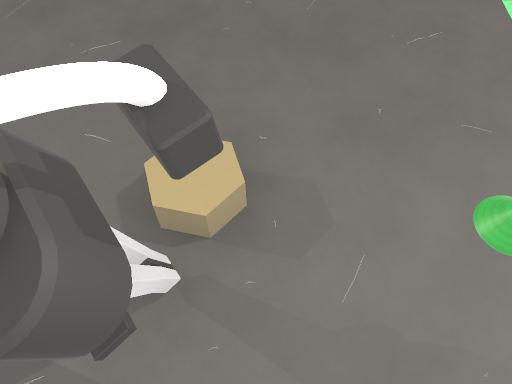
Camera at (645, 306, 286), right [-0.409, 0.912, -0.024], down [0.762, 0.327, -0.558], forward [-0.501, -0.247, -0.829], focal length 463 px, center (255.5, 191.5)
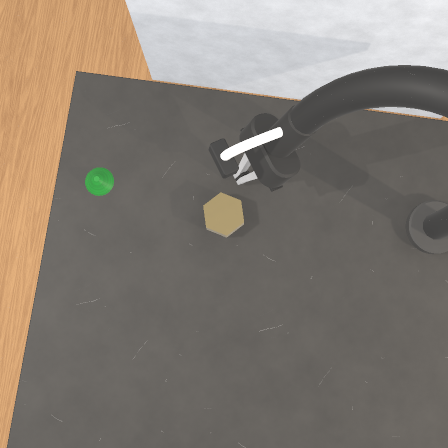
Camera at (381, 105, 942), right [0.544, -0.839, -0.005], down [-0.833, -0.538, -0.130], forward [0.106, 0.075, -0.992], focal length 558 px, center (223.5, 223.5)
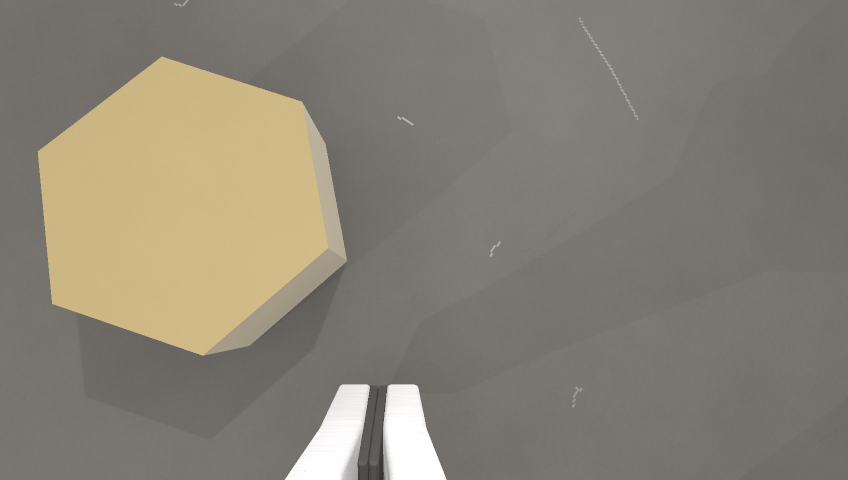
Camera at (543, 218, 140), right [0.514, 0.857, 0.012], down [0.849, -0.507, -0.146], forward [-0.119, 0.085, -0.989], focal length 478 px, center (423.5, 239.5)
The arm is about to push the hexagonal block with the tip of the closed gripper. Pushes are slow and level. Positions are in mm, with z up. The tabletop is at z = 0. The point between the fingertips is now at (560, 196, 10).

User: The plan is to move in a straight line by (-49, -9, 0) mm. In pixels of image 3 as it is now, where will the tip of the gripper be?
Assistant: (260, 266)

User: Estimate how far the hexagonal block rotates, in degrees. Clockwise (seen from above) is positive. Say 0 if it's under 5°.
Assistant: 0
